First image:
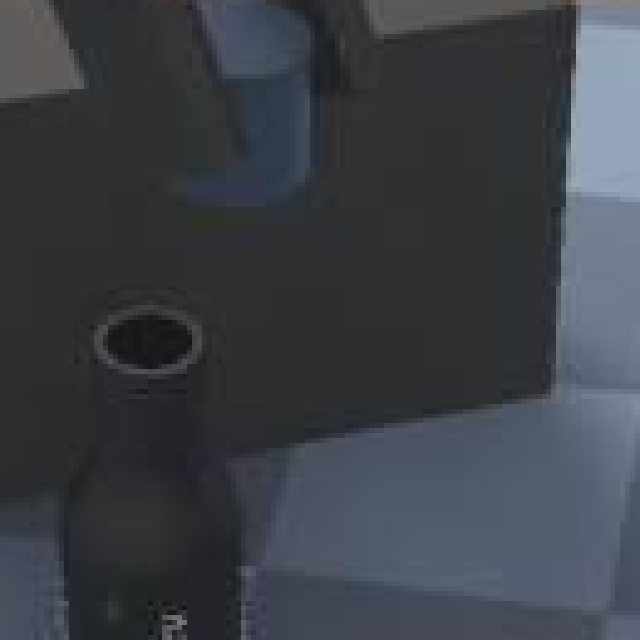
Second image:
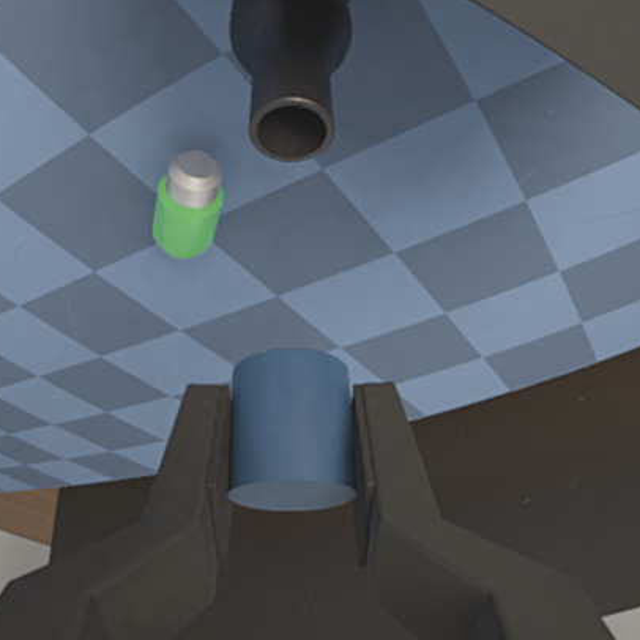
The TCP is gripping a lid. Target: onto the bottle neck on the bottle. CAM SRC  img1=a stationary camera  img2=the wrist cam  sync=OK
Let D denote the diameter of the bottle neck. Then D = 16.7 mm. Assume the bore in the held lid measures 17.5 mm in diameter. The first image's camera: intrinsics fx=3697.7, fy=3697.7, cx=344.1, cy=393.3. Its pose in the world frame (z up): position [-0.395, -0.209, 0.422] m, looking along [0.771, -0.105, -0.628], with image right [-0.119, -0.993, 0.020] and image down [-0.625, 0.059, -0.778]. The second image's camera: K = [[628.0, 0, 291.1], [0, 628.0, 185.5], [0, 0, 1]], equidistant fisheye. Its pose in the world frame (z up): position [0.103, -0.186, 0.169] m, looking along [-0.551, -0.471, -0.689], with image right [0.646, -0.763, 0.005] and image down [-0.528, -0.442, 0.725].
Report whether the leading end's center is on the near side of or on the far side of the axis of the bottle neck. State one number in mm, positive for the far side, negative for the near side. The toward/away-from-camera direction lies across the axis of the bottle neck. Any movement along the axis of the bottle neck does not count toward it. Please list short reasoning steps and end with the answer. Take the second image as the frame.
The second image: leading end at (290, 374), bottle neck at (291, 132)
The first image: leading end at (235, 166), bottle neck at (149, 341)
Let g be the gap along the axis, d the offset away from the second image's camera, and s the offset to the right in the second image
s ≈ -0.4 mm
In the second image it looks 41.3 mm out along the axis: 0.66 g + 0.75 d = 41.3
In the first image it looks 24.3 mm out along the axis: 0.79 g - 0.44 d + 0.43 s = 24.3
Solving: g = 41.4 mm, d = 18.7 mm
=> 18.7

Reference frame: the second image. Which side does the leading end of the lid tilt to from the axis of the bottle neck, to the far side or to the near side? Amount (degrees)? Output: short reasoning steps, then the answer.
If it were straight, the lid would be seen about 64° from end-on
It's seen about 64° from end-on
Its rear end leans 64 - 64 = 0°
=> 0°

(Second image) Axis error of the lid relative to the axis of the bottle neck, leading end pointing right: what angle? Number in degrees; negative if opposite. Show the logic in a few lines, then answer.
Leading end at (290, 374)
20 mm back along its center line: (291, 484)
If it were straight, that would be at (291, 484)
The difference has a component of 0.8 px right
At about 6.34 px/mm, that's 0.8 / 6.34 = 0.1 mm
Its rear end leans asin(0.1 / 20) = 0° that way
=> 0

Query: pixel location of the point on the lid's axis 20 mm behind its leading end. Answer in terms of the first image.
(237, 48)

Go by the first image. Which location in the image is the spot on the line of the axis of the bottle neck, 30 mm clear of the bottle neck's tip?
(146, 178)

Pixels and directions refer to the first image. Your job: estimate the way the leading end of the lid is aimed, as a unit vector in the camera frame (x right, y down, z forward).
[-0.03, 0.77, 0.63]

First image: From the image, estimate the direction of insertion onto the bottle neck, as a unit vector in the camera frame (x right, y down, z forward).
[-0.02, 0.78, 0.63]

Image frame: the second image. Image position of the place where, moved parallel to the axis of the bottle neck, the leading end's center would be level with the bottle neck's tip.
(289, 197)

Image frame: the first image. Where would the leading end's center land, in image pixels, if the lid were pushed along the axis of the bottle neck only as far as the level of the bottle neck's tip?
(235, 396)

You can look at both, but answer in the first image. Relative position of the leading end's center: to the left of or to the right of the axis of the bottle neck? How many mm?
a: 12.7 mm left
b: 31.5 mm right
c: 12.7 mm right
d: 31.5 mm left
c

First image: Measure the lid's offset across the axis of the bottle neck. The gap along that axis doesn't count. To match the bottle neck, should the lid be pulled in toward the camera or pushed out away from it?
Pushed out
